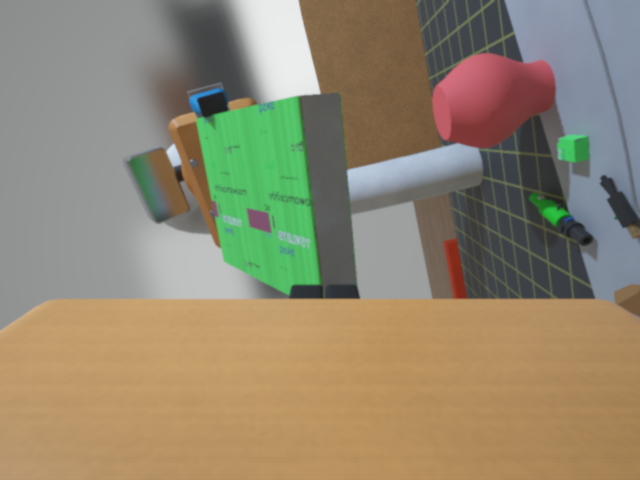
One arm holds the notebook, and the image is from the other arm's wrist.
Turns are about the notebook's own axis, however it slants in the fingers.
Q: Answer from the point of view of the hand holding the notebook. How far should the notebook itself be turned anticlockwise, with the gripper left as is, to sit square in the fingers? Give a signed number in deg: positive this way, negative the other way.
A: -11

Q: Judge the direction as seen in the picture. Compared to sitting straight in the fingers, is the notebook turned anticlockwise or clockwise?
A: clockwise

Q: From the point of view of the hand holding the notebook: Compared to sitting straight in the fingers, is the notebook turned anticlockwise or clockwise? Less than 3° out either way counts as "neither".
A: anticlockwise

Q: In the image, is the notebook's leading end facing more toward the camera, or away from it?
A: toward

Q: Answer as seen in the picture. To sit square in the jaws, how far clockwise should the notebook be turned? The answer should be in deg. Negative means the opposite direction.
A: -11
